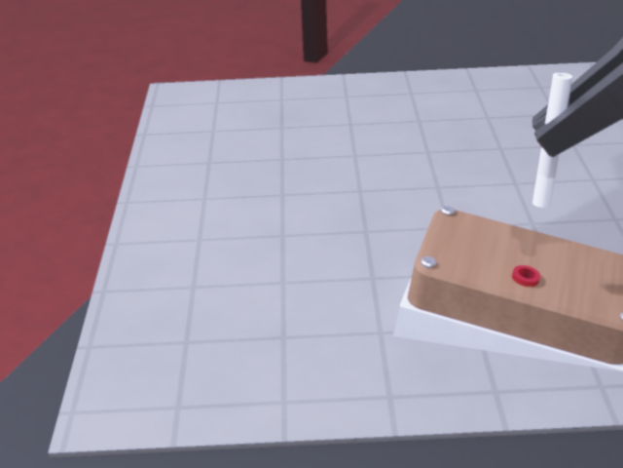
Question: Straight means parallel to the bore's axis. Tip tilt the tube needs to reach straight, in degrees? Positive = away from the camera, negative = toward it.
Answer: +7°
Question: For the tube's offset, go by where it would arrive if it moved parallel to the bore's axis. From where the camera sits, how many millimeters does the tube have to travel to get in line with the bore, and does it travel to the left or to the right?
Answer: 2.4 mm, to the right
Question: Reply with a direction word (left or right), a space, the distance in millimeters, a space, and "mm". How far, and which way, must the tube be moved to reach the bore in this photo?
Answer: right 2.4 mm
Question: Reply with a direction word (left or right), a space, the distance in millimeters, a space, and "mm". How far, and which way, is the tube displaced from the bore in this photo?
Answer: left 2.4 mm
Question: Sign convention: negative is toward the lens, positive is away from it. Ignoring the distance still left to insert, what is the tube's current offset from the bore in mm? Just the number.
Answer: 1.5
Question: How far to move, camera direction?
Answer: 1.5 mm toward the camera.
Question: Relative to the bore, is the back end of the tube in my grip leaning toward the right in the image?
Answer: No
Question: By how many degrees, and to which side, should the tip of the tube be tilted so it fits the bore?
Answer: 7° to the left
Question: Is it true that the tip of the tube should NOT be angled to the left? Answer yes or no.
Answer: no
